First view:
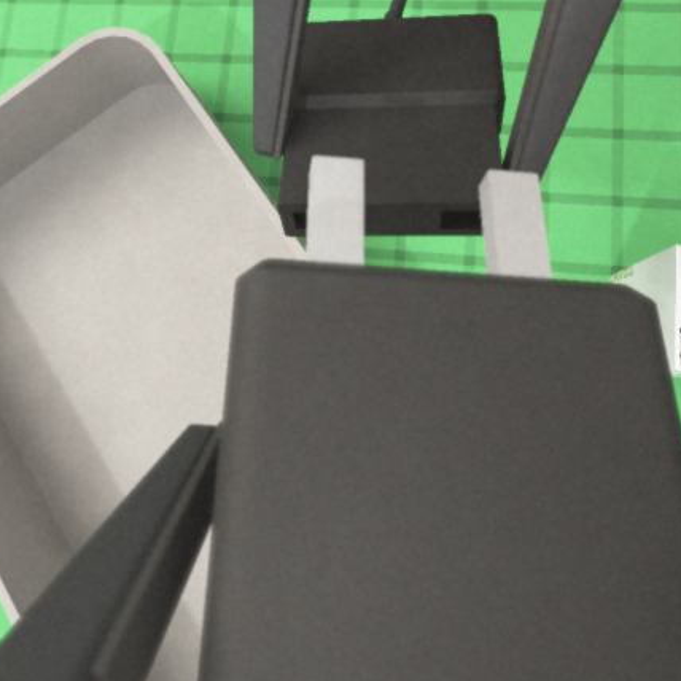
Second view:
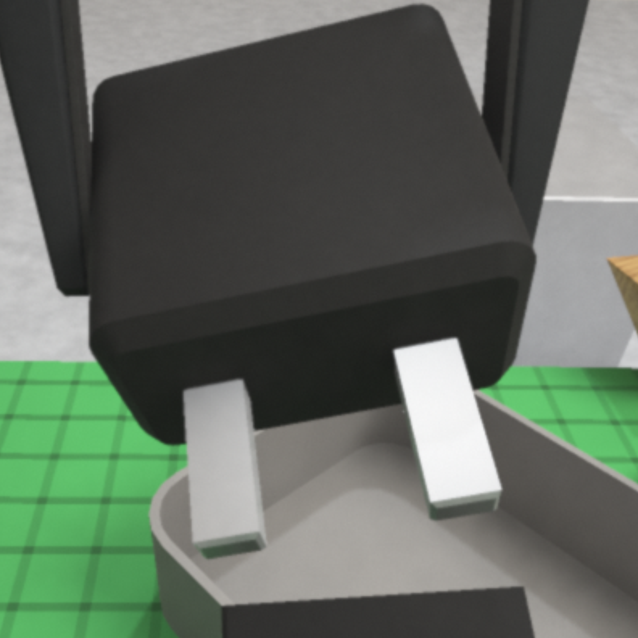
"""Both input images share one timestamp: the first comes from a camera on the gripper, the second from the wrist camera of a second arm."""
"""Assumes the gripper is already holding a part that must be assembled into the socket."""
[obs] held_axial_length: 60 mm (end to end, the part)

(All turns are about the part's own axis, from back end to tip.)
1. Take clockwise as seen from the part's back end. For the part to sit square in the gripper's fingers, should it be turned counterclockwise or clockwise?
Counterclockwise
